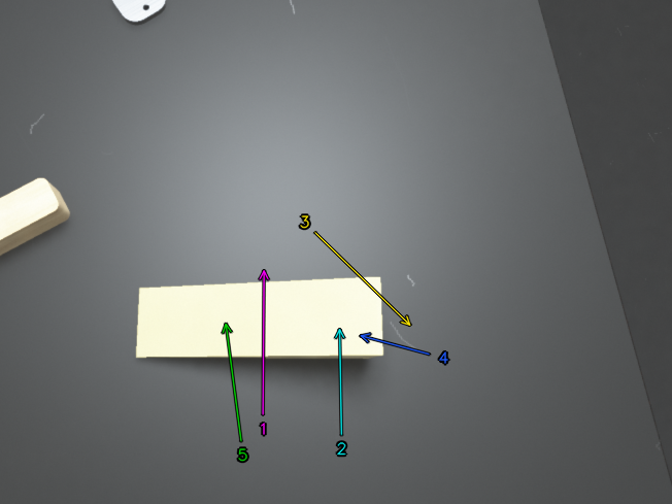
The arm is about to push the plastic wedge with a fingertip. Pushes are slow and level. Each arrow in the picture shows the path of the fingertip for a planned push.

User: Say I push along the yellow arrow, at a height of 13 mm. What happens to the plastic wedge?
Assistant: It slides, and turns clockwise by about 25° (seen from above).
